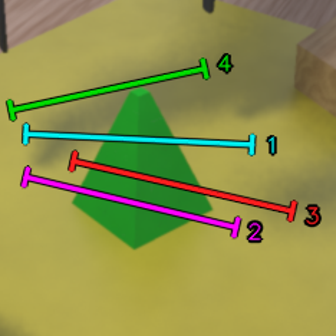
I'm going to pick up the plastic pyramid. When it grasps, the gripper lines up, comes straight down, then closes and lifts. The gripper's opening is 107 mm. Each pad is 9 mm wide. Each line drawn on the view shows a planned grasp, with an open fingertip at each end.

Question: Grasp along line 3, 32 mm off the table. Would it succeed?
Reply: No
